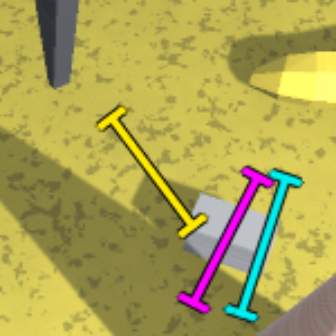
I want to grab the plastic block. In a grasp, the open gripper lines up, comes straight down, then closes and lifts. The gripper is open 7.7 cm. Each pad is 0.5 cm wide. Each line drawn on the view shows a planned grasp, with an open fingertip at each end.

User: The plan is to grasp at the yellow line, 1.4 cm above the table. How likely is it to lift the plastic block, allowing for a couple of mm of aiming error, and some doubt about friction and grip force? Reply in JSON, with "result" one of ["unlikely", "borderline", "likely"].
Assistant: {"result": "unlikely"}
